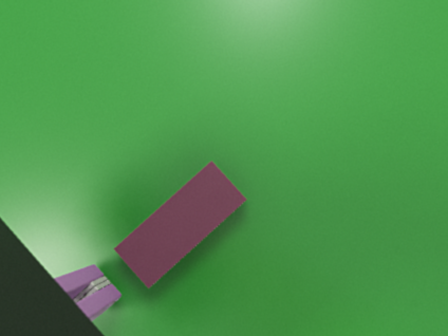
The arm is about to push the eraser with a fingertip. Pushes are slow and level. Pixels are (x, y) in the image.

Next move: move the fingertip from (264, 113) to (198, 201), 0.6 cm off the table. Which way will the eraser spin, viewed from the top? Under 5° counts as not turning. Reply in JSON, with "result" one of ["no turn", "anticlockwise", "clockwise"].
{"result": "no turn"}

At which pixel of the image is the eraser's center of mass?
(182, 223)

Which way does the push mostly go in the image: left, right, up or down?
down
